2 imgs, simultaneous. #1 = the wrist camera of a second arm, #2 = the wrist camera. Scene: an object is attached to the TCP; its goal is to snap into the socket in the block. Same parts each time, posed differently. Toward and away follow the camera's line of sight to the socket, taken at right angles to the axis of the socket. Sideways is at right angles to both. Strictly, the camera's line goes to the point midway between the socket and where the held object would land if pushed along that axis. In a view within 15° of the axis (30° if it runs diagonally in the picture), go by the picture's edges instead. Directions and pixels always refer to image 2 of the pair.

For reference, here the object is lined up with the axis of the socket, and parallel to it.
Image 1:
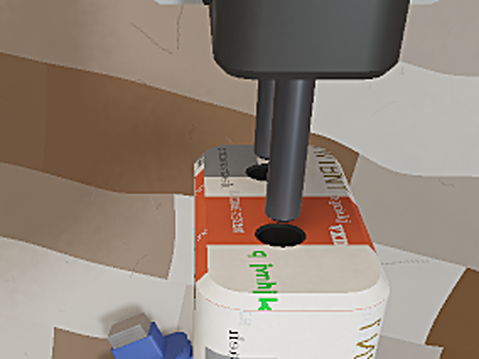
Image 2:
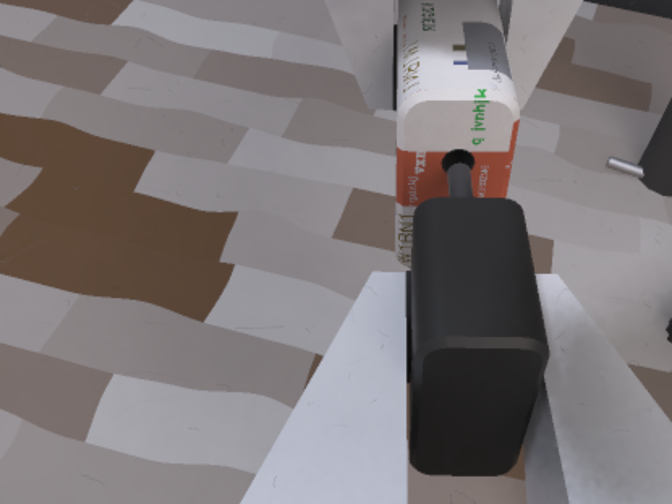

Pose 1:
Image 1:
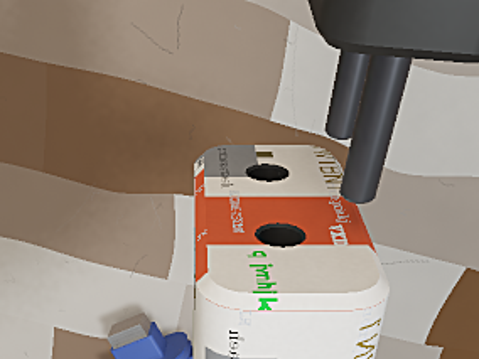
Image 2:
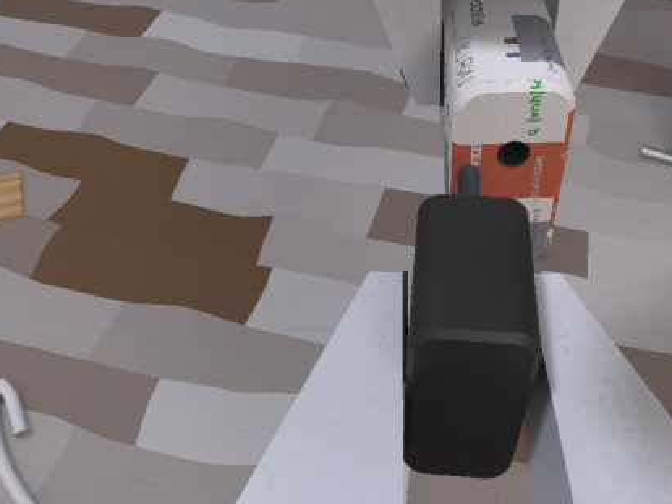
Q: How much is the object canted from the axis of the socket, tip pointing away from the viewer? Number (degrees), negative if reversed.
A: 2
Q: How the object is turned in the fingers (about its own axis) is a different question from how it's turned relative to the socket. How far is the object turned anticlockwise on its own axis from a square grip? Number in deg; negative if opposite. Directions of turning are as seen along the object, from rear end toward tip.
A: 0
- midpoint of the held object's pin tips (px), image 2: (464, 211)
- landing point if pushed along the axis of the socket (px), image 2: (463, 195)
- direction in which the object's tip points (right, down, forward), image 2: [0.09, -0.72, 0.68]

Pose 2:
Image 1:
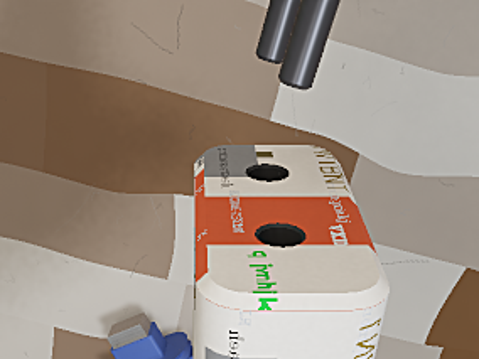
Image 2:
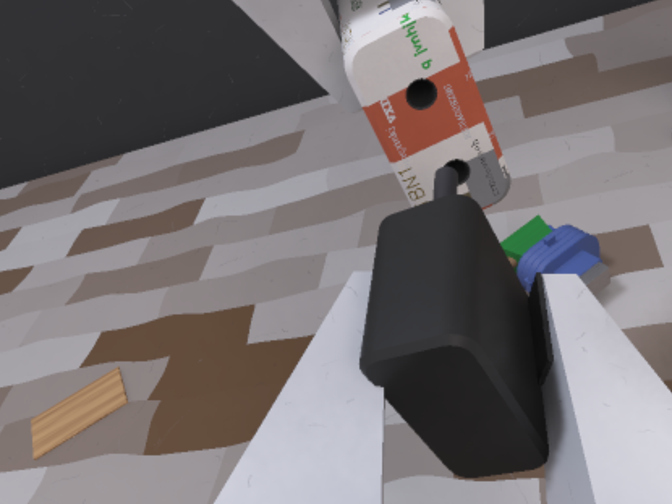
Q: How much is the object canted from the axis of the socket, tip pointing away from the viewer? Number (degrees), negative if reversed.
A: -8
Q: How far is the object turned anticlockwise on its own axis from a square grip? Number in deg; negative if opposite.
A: 28
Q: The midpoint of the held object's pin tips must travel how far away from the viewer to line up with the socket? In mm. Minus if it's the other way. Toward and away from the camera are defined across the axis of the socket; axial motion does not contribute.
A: -11
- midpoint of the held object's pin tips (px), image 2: (465, 209)
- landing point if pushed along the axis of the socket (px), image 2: (454, 179)
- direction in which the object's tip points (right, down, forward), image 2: [0.10, -0.75, 0.66]

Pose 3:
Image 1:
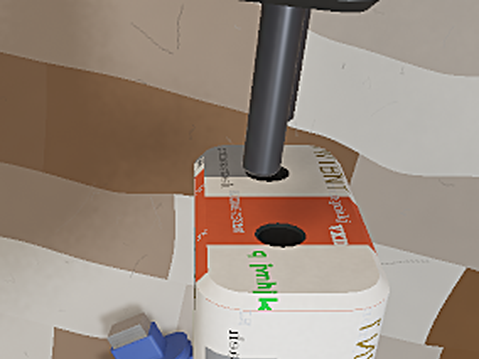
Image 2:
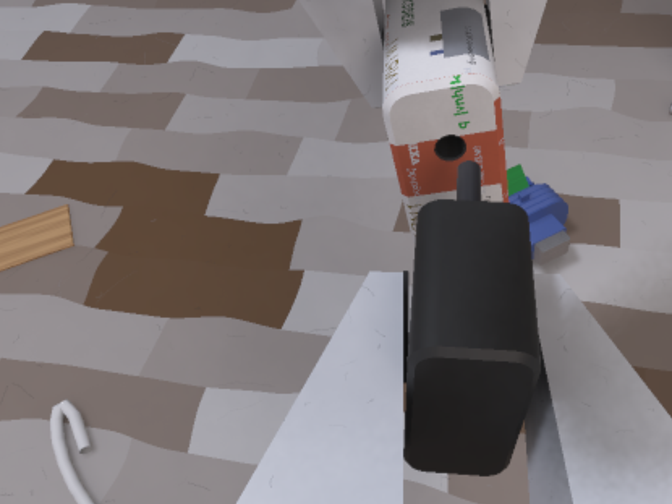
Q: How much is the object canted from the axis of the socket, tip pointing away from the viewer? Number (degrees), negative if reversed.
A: -1
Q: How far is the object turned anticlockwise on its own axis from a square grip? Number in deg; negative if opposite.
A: 0
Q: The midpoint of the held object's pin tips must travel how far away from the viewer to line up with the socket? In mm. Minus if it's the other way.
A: 2
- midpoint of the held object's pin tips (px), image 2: (464, 205)
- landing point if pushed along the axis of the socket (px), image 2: (461, 177)
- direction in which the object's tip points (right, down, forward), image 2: [0.08, -0.78, 0.62]

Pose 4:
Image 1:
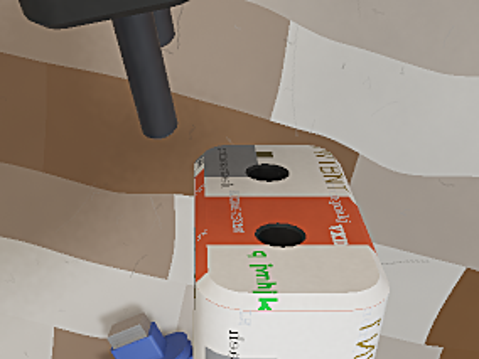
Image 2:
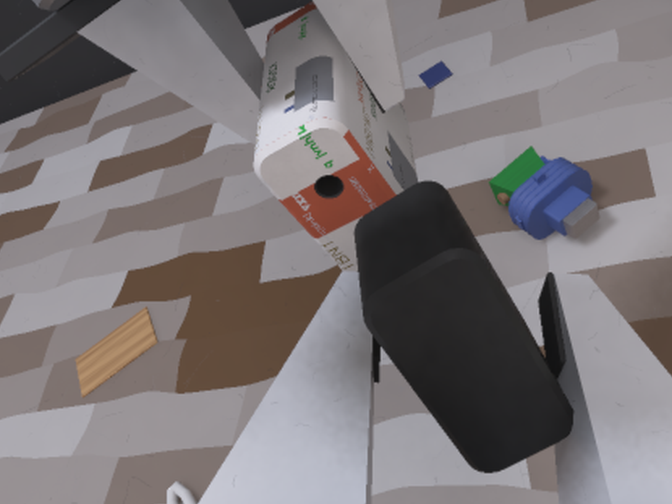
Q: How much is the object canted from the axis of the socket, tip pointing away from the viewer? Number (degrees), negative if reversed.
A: 19
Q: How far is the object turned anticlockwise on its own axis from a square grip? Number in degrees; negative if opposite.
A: 32
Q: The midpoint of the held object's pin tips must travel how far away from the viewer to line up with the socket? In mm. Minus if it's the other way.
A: 2
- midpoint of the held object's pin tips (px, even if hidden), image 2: (428, 241)
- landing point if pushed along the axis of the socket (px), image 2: (421, 199)
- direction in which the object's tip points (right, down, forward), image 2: [-0.07, -0.46, 0.88]

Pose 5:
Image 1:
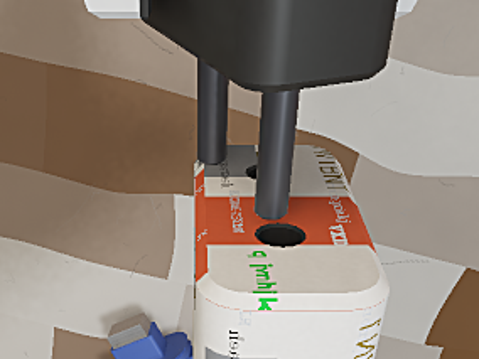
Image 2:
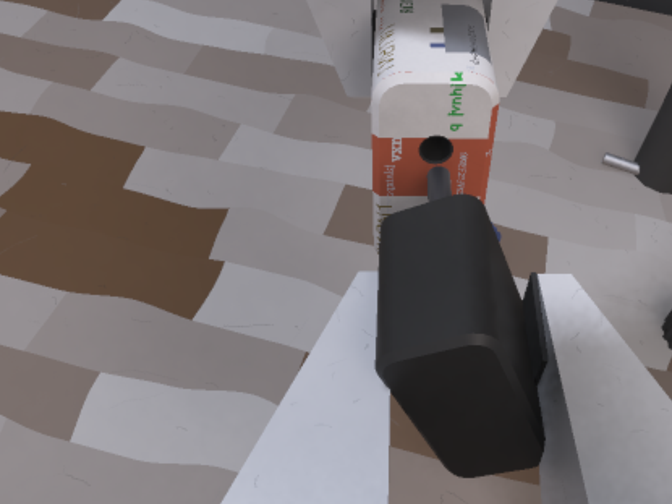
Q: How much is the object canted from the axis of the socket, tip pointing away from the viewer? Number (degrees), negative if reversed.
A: 0
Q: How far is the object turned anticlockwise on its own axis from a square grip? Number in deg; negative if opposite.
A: 23
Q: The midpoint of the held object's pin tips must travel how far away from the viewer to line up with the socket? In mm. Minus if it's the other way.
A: -5
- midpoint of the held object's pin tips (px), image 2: (454, 209)
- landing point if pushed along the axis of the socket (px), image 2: (454, 208)
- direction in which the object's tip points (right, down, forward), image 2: [0.02, -0.74, 0.67]
